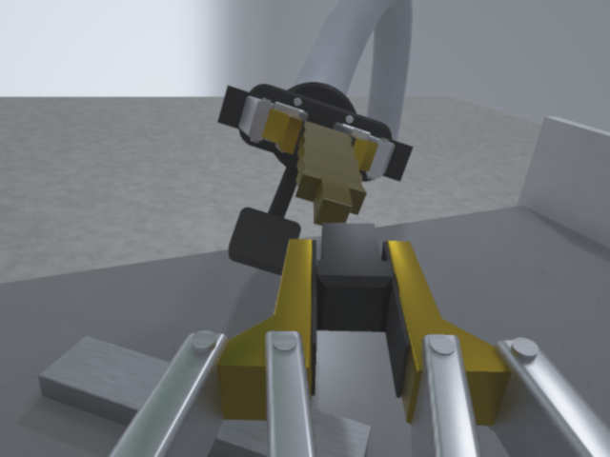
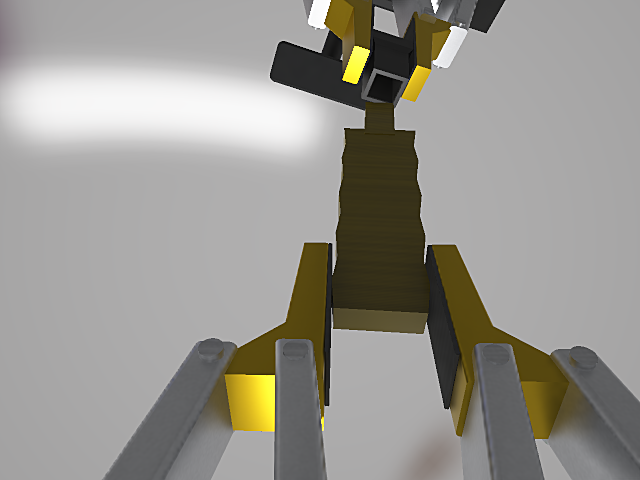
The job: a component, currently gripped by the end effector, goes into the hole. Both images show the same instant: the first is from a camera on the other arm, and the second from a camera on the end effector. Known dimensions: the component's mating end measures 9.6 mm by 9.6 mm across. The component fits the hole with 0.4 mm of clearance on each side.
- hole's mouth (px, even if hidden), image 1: (346, 244)
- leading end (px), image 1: (333, 215)
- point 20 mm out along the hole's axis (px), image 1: (343, 208)
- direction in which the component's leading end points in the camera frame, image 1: [0.00, 0.45, -0.89]
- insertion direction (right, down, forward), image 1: [-0.02, 0.53, -0.85]
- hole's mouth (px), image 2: (384, 89)
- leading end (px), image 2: (378, 114)
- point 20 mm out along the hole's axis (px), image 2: (384, 121)
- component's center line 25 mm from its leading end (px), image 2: (378, 156)
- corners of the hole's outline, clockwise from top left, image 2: (376, 73), (402, 81), (392, 103), (367, 96)
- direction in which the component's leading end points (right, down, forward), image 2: [0.08, -0.71, 0.70]
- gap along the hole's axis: 2.00 cm
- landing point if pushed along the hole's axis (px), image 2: (379, 81)
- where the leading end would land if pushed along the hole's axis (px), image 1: (335, 252)

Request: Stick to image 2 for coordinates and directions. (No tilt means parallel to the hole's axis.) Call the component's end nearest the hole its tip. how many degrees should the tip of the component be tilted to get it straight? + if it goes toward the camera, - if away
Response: +5°

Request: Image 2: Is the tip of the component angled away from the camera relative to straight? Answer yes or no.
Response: yes

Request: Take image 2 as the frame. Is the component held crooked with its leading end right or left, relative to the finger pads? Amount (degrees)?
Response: 3° right

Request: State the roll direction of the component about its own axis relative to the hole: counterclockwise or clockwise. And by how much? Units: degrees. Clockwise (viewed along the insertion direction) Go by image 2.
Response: 17° counterclockwise

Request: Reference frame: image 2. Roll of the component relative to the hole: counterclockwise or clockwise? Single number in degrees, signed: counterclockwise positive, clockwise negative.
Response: 17

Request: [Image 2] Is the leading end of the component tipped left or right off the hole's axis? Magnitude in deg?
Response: 1° left

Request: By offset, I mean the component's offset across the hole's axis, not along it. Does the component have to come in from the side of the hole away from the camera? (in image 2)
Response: No

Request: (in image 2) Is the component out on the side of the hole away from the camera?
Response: No

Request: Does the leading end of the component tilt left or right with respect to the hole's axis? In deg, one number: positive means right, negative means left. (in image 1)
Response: 1

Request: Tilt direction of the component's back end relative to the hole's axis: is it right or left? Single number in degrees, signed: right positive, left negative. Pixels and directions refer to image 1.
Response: -1
